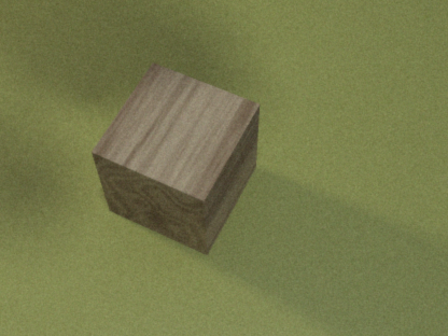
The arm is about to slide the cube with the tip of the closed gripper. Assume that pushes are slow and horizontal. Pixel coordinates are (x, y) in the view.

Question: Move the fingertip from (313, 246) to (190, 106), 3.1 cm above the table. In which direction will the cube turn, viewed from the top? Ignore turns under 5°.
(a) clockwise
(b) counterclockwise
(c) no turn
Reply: b
